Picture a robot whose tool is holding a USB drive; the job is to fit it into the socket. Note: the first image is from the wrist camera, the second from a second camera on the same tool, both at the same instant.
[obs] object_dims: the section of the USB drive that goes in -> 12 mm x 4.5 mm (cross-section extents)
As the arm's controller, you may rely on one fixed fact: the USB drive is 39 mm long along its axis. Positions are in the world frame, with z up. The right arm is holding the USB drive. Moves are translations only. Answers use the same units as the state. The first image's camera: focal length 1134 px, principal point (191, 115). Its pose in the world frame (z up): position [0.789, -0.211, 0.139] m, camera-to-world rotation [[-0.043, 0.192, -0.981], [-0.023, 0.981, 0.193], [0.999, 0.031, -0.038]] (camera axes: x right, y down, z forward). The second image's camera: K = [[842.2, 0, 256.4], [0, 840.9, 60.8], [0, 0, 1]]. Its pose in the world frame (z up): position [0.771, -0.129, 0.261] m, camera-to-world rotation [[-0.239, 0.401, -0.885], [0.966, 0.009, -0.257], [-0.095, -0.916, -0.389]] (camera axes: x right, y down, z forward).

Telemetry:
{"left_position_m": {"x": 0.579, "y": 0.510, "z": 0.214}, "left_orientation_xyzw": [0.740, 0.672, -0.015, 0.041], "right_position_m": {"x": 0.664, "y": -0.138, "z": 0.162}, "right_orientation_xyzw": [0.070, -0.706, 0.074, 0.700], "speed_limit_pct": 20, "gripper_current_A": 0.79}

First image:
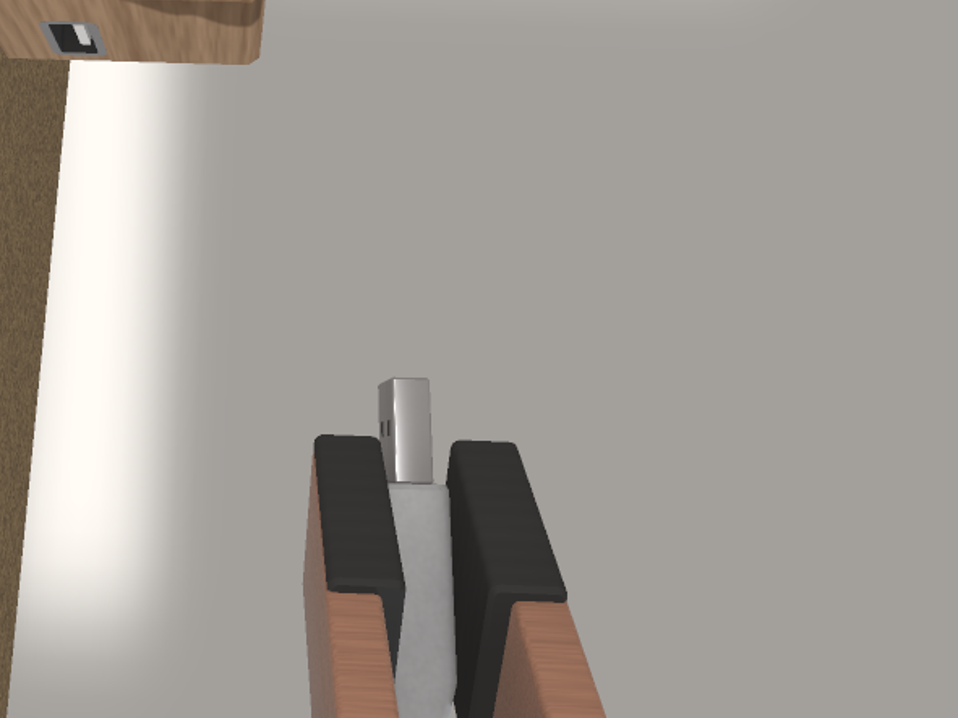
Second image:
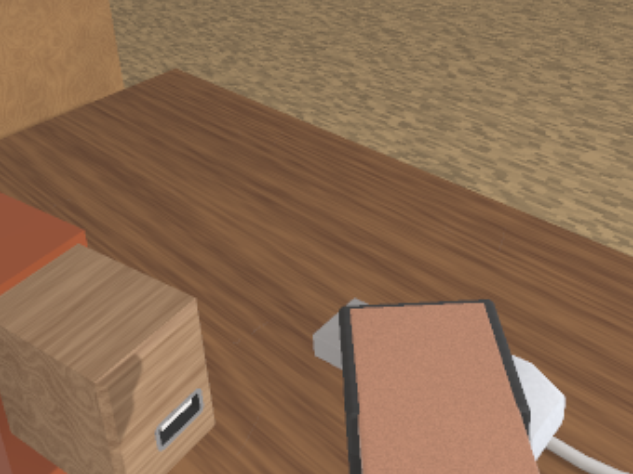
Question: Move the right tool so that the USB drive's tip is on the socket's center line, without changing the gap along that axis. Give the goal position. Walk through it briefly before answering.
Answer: Now at {"x": 0.664, "y": -0.138, "z": 0.162}
Move by {"x": 0.003, "y": -0.001, "z": -0.043}
x: 0.664 + 0.003 = 0.667
y: -0.138 - 0.001 = -0.139
z: 0.162 - 0.043 = 0.119
Answer: {"x": 0.667, "y": -0.139, "z": 0.119}
